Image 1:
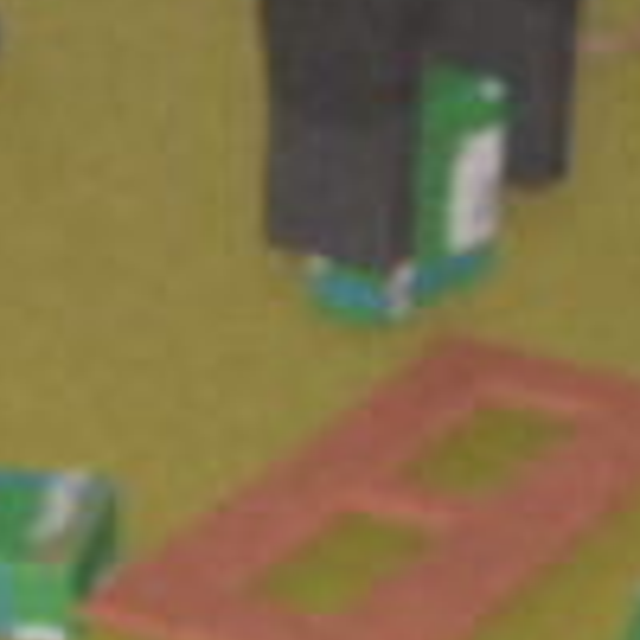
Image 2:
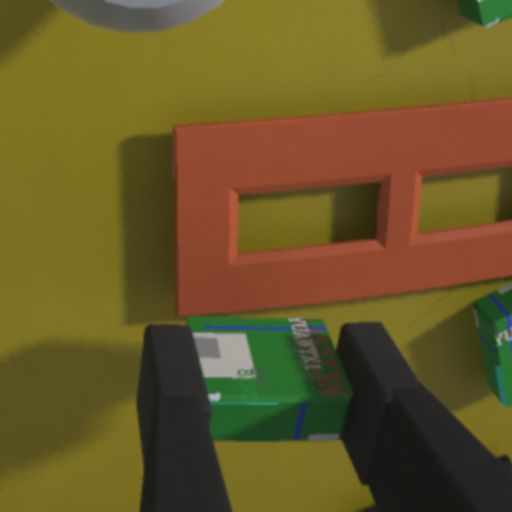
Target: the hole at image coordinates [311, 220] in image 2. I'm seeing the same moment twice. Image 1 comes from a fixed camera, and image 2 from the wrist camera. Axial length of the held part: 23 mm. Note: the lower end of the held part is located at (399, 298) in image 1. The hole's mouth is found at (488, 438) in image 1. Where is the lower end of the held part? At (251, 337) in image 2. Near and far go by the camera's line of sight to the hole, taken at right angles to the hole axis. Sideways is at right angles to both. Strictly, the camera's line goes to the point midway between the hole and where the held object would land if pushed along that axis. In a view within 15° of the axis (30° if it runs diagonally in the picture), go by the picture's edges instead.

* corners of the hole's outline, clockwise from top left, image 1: (387, 468), (495, 385), (587, 408), (481, 492)
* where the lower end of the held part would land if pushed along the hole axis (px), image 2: (242, 314)
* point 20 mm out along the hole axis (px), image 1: (498, 261)
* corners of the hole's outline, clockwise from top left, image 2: (239, 196), (382, 183), (377, 242), (238, 256)
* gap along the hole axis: 7.7 mm
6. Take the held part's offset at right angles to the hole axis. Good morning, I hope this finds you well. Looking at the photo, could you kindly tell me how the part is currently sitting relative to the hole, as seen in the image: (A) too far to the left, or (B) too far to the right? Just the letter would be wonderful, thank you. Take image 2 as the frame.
A
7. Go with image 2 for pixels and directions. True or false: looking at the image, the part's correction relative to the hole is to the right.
True
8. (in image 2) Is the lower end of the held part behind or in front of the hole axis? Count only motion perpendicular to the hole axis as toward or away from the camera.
behind
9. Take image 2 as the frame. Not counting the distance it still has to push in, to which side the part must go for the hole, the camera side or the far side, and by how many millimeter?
To the camera side, 10.4 mm.
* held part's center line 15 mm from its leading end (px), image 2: (265, 391)
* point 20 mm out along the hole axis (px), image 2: (346, 276)
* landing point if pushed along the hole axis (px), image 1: (396, 365)
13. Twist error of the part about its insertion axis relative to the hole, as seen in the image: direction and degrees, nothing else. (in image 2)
clockwise 6°
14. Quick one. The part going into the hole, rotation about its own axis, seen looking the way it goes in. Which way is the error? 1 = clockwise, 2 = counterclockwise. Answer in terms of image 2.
1
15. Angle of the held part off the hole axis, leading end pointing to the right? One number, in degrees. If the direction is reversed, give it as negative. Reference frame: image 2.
3
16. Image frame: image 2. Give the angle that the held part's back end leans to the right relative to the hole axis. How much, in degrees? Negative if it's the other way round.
-3
